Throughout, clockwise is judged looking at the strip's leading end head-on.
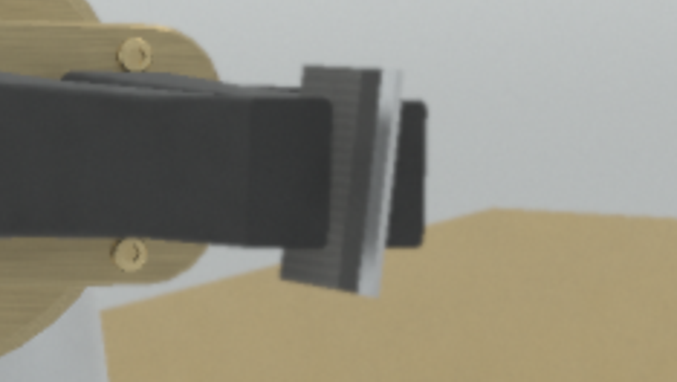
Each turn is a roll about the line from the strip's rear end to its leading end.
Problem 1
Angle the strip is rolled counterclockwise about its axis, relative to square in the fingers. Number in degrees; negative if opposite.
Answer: -5
